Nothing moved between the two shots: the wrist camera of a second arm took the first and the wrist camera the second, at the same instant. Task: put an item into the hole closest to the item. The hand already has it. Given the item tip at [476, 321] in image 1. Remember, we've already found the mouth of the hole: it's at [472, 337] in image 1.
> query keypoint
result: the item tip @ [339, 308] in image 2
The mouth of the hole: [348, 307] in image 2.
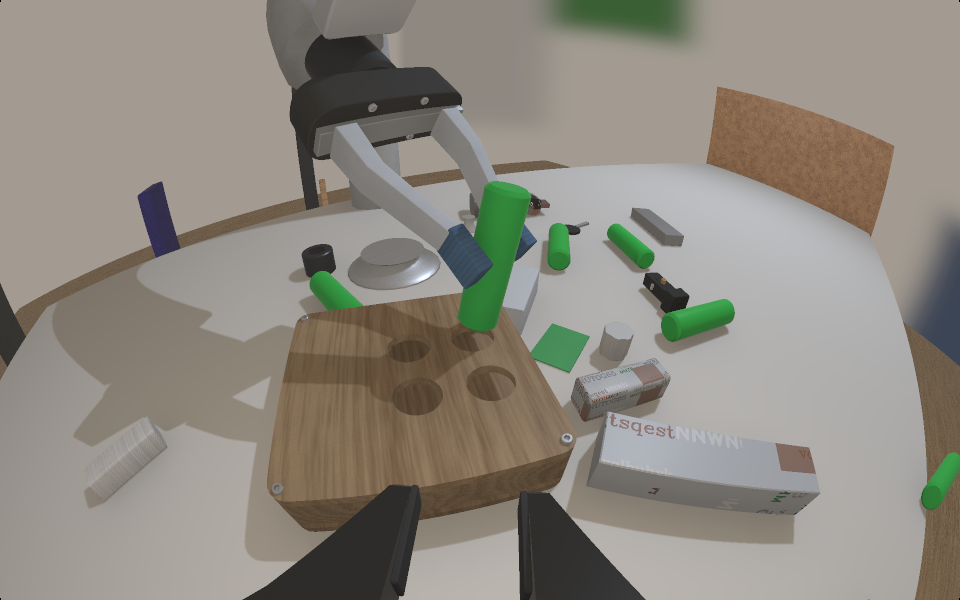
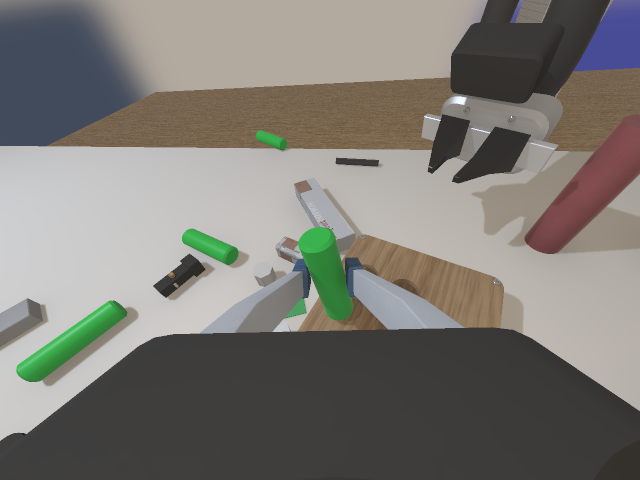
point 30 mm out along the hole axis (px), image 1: [472, 288]
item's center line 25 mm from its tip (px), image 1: [486, 281]
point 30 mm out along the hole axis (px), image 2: [347, 287]
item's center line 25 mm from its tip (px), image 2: [333, 289]
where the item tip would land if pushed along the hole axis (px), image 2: [339, 311]
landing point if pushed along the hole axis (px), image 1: [476, 329]
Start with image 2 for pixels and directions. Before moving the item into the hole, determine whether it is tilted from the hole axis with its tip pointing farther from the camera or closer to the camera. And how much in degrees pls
6° closer
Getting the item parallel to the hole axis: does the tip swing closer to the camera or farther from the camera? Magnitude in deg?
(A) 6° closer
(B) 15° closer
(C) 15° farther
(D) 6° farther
D
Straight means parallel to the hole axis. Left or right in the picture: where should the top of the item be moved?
Right
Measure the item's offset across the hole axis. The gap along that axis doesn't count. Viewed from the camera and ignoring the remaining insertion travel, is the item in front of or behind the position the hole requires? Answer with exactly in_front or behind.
in_front
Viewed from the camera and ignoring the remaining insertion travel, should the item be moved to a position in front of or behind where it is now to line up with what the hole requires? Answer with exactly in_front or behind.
behind
